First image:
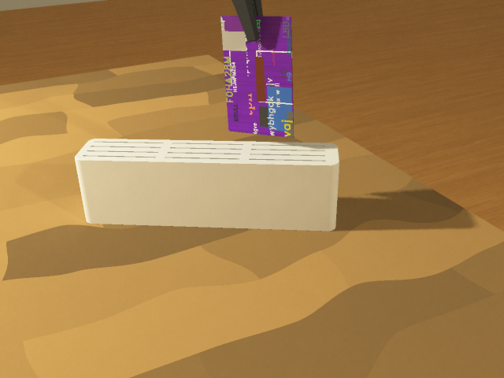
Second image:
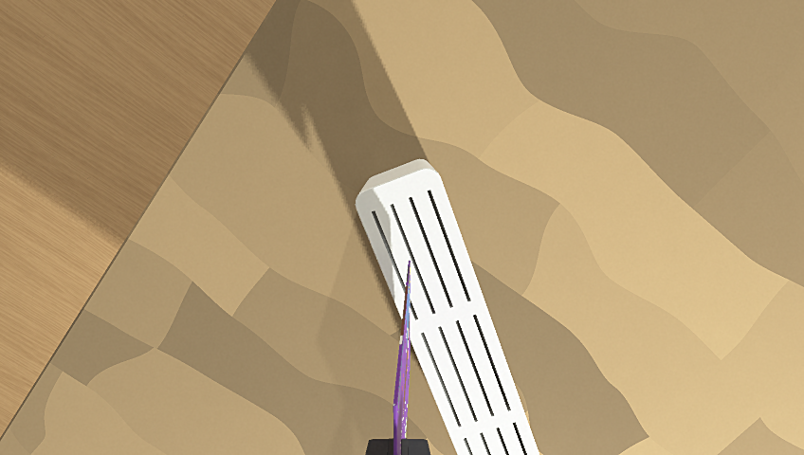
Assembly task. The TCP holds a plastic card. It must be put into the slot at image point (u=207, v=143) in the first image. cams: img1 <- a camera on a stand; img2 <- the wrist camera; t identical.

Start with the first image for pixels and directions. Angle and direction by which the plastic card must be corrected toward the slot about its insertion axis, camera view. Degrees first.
21° counterclockwise
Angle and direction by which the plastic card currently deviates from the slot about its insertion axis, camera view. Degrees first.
21° clockwise
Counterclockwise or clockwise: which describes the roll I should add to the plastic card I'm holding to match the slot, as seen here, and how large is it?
Counterclockwise, 21°.
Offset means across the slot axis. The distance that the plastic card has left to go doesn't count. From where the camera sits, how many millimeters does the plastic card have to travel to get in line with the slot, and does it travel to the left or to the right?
40 mm, to the left
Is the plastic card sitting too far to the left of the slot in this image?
No
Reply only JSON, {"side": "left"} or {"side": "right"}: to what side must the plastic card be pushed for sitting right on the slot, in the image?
{"side": "left"}
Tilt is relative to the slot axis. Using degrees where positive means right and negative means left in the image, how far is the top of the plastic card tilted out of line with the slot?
-2°
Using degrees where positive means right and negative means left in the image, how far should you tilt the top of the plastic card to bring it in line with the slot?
2°
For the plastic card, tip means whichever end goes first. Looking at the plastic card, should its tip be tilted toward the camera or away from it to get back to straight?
away
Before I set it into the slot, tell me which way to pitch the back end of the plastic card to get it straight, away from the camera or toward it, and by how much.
Toward the camera by 5°
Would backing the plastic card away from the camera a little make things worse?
No
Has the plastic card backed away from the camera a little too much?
No
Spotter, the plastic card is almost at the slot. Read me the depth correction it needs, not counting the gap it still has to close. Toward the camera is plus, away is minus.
-4 mm
